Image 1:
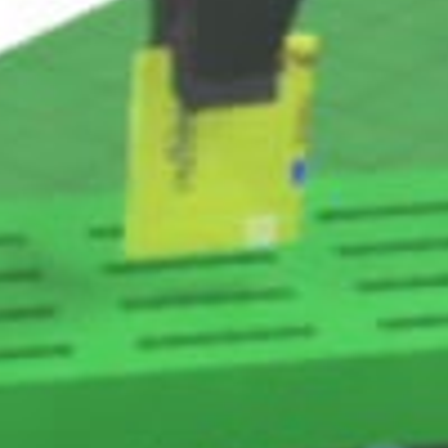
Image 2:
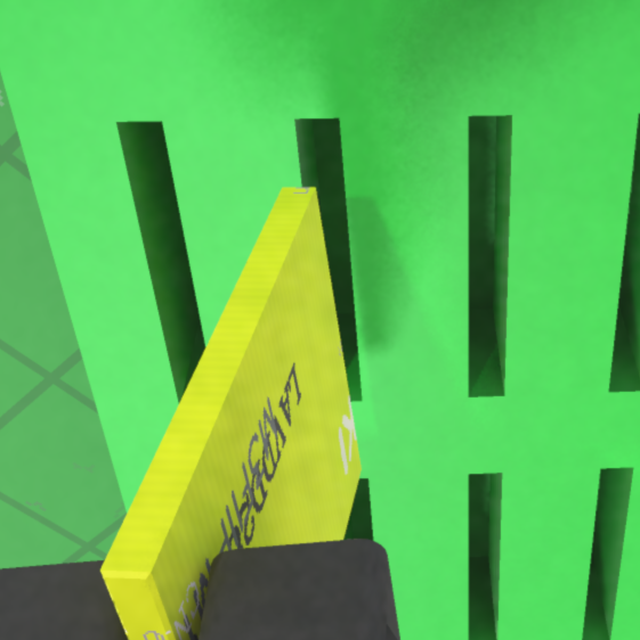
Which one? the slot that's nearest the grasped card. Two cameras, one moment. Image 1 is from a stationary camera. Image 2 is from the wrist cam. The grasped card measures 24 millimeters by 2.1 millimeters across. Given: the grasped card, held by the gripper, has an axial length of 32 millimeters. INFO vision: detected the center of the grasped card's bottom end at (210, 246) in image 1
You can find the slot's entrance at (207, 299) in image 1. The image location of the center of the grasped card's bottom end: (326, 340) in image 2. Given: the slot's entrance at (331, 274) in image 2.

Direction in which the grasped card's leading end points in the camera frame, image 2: [0.08, -0.64, 0.76]
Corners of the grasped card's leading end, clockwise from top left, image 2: (283, 185), (316, 185), (361, 467), (334, 466)
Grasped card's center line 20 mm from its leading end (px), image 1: (220, 123)
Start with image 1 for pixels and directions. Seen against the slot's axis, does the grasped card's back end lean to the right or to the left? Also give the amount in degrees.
Right, 2°
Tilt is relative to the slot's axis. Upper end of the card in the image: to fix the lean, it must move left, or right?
left
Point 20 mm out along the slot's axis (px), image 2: (319, 452)
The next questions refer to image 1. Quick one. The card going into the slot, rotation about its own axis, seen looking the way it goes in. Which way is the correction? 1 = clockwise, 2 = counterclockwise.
1
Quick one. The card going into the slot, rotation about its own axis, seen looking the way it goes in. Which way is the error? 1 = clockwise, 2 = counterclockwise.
2
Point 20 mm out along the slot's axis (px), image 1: (211, 167)
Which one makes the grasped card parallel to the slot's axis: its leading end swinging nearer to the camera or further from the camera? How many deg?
Nearer, 9°
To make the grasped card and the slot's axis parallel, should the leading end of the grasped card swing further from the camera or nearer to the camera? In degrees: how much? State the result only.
Nearer, 9°
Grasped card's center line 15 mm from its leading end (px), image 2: (275, 491)
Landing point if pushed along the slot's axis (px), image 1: (209, 299)
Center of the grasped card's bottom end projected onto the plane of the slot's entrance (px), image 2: (331, 276)
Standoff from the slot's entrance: 8.1 mm
